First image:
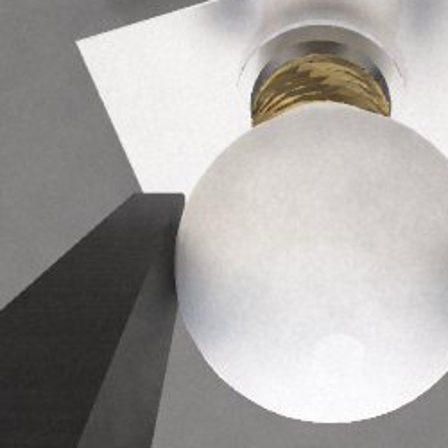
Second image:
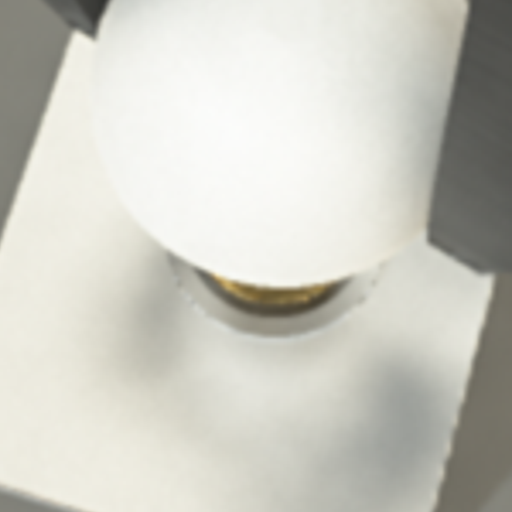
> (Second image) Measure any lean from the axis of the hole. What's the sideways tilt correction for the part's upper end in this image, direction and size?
Left, 2°

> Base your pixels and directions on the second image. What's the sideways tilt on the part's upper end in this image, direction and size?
Right, 2°
